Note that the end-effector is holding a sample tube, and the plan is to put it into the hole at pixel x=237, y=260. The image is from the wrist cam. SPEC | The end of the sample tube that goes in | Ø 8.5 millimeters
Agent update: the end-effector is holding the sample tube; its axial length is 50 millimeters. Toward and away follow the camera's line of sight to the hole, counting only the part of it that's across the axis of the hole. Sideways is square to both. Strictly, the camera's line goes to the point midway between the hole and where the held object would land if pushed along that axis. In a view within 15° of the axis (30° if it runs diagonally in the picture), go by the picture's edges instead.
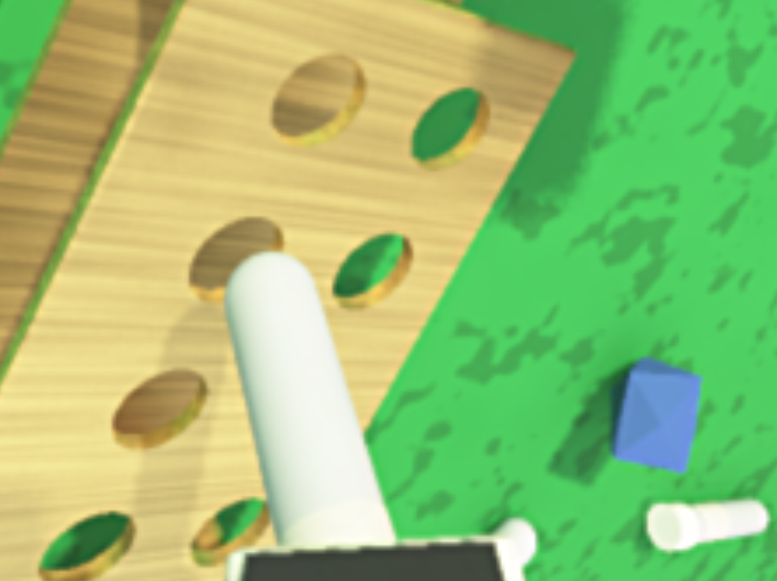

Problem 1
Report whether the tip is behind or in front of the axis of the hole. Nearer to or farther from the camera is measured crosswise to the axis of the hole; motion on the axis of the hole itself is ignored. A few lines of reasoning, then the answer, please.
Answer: Tip at [260, 263], hole at [237, 260]
Gap along the axis ≈ 11.9 mm
Pushed straight in, it lands at [211, 189]
Its miss has a component of 73.5 px toward the viewer
Scale that way ≈ 6.55 px/mm
Offset = 73.5 / 6.55 = 11.2 mm
So: in front

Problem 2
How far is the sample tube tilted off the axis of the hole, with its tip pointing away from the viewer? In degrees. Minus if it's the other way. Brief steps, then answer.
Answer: If it were straight, the sample tube would be seen about 49° from end-on
It's seen about 54° from end-on
Its back end leans 54 - 49 = 5° away from the viewer, so its tip points toward the viewer
So: -5

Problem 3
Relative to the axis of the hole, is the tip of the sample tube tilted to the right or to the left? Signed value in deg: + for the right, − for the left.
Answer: +15
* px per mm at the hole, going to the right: 9.4
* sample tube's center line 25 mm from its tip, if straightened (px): [404, 479]
